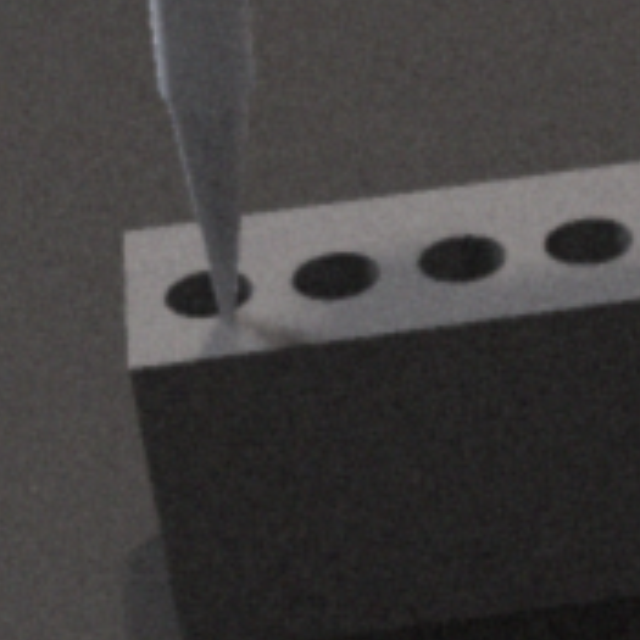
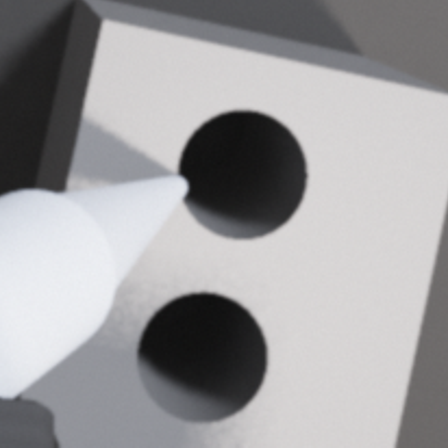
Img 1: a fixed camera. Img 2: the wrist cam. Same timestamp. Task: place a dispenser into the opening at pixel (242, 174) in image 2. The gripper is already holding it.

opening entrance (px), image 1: [209, 293]
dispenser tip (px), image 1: [227, 311]
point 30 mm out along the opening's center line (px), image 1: [176, 107]
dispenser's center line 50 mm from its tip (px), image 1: [204, 60]
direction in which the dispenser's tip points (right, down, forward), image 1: [-0.01, 0.55, 0.84]
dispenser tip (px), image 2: [175, 187]
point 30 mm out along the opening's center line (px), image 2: [291, 227]
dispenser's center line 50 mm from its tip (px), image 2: [19, 282]
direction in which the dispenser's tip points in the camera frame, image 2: [0.30, 0.02, 0.95]
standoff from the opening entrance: 0.5 mm
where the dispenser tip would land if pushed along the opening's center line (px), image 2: [175, 186]
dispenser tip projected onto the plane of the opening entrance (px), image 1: [228, 314]

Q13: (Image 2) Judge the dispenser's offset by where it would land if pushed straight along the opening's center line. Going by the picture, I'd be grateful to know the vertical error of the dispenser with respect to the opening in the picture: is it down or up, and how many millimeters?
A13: Down, 1.1 mm

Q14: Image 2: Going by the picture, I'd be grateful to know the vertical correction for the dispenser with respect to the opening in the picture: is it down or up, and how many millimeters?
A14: Up, 1.1 mm

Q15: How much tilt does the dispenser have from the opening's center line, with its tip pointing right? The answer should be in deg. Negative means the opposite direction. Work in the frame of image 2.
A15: 19

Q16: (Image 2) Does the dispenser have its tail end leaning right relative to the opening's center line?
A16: no

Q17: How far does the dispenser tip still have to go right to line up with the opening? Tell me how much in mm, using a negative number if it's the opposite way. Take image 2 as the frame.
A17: 6.6

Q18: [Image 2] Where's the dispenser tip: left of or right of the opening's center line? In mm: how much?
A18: left, 6.6 mm

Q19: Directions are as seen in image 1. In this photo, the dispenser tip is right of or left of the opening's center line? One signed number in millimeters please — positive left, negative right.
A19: -2.2

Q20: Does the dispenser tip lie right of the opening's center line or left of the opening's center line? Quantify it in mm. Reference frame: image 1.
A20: right, 2.2 mm
